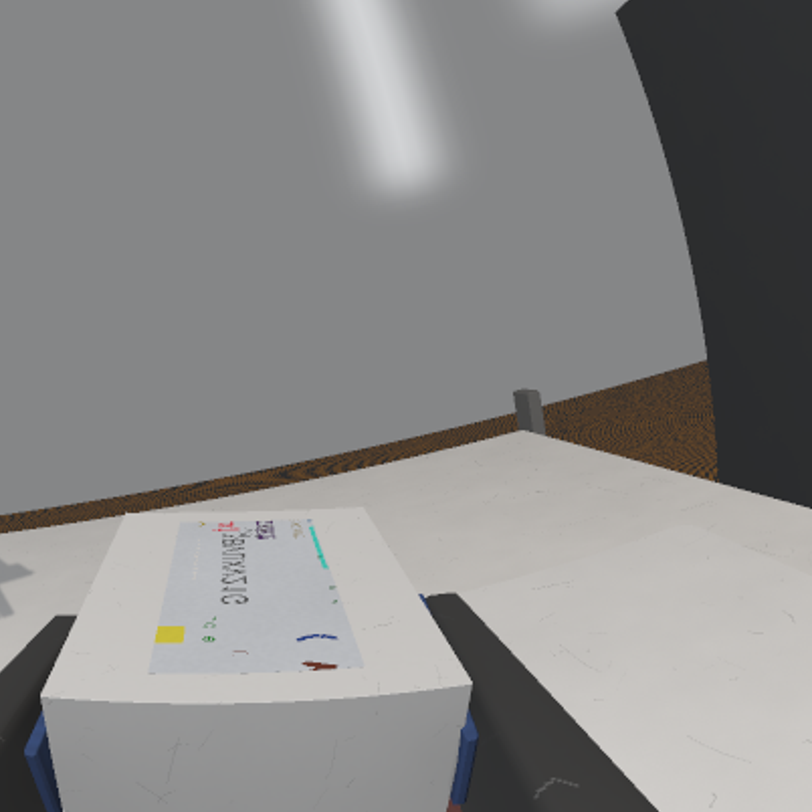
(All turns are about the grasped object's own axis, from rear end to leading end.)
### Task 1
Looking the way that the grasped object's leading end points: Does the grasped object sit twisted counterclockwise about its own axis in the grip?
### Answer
no
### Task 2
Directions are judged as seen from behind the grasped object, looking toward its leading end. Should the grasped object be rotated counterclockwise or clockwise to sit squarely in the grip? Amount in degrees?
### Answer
counterclockwise, 4°
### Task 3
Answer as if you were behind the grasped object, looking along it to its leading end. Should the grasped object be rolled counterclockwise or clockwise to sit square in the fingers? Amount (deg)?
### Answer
counterclockwise, 4°
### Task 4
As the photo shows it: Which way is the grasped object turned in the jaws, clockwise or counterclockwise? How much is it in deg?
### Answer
clockwise, 4°
